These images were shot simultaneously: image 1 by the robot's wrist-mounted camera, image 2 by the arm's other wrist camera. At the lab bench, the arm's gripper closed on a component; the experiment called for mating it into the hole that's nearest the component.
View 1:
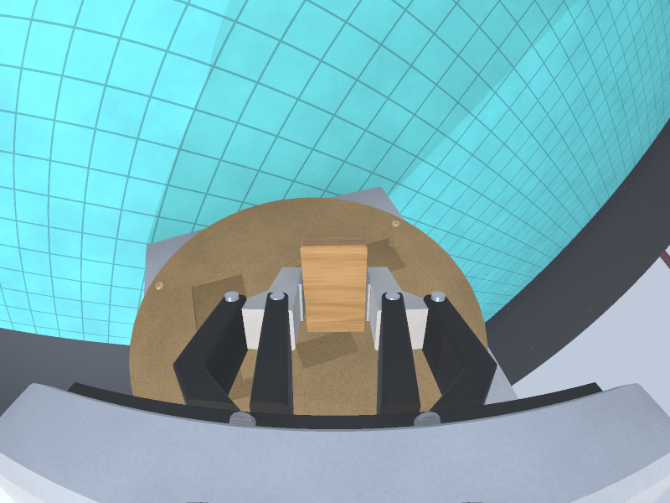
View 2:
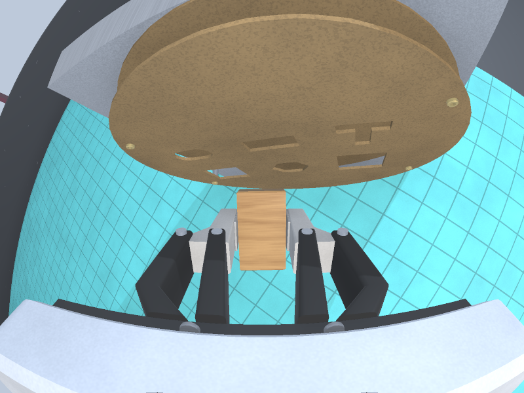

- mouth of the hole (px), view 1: [326, 347]
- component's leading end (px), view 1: [335, 325]
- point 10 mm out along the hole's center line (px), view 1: [326, 338]
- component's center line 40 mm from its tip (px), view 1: [333, 242]
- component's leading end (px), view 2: [261, 189]
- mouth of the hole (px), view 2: [270, 144]
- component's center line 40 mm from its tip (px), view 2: [262, 264]
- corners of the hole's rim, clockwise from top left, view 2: [239, 142], [293, 135], [299, 146], [250, 151]
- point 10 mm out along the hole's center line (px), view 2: [270, 162]
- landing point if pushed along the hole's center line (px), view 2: [261, 143]
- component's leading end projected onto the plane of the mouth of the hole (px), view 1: [335, 348]
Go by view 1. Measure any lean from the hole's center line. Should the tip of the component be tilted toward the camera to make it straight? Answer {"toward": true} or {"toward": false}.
{"toward": false}
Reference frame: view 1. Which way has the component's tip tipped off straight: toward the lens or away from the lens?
Toward the lens, by 19.4°.
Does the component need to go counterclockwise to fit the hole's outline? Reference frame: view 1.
Yes
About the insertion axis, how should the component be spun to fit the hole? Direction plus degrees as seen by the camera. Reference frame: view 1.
CCW 19.6°
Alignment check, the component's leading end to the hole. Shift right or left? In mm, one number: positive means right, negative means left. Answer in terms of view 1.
-4.5
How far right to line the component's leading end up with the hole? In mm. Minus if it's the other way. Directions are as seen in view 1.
-4.5
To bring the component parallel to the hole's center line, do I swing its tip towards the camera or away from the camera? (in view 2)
away
